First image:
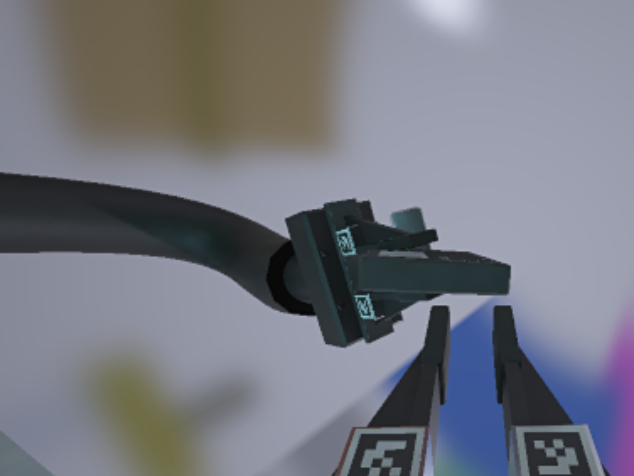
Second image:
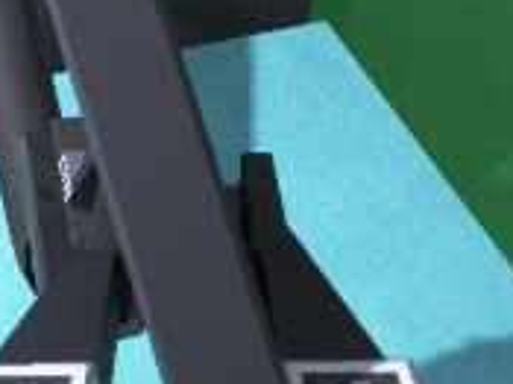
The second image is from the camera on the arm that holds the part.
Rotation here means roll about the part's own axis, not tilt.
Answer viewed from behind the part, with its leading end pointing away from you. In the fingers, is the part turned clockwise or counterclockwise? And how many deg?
18° counterclockwise
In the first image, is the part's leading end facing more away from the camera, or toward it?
Toward
